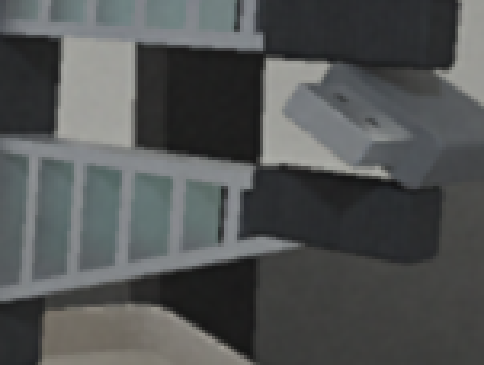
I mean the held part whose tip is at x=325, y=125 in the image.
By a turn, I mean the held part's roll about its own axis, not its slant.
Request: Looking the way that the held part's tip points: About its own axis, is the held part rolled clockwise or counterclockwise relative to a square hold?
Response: Counterclockwise
